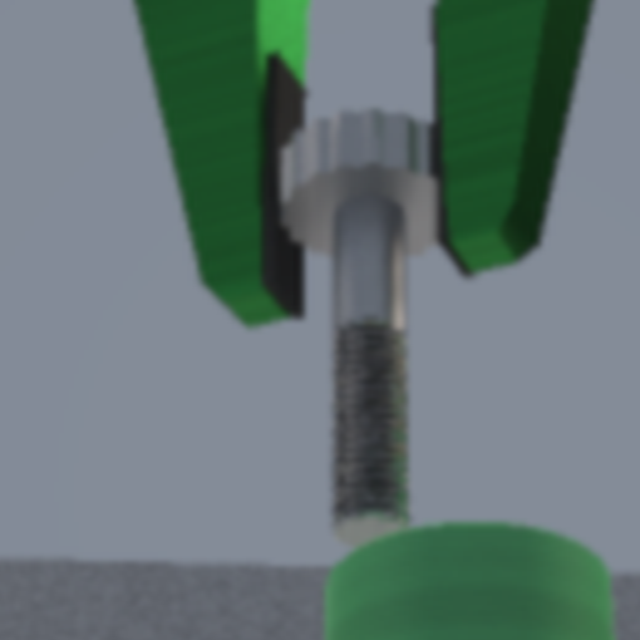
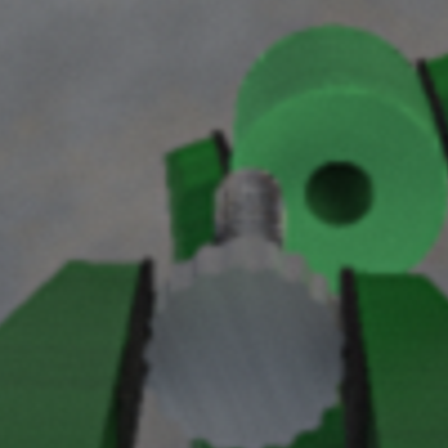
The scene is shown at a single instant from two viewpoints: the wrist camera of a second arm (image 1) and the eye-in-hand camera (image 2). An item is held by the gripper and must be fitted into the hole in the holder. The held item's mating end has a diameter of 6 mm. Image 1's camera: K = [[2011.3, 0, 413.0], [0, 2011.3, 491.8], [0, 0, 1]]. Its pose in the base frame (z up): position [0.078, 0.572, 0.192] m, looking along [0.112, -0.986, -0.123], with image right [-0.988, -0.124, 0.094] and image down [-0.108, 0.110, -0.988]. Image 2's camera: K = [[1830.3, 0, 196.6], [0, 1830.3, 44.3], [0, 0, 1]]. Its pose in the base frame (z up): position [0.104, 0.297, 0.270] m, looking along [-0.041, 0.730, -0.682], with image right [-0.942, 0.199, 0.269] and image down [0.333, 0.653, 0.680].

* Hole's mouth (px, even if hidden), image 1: (467,581)
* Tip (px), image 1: (371,533)
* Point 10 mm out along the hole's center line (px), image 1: (464,457)
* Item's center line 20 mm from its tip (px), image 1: (369,306)
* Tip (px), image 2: (250,197)
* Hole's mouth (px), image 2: (339,194)
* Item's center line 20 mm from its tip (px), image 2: (247,284)
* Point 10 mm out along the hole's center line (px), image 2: (343,233)
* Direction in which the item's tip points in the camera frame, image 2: [0.04, -0.26, 0.97]
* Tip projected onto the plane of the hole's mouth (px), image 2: (251,175)
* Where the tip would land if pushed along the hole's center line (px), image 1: (371,608)
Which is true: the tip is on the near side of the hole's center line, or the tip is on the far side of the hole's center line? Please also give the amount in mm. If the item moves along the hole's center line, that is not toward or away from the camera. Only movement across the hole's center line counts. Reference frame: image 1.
4.4 mm to the far side
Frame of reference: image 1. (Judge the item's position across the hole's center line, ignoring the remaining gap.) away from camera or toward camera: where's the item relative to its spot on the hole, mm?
away from camera, 4.4 mm
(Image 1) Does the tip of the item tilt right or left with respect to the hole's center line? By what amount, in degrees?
0°
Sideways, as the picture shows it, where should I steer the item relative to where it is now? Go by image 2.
Further right
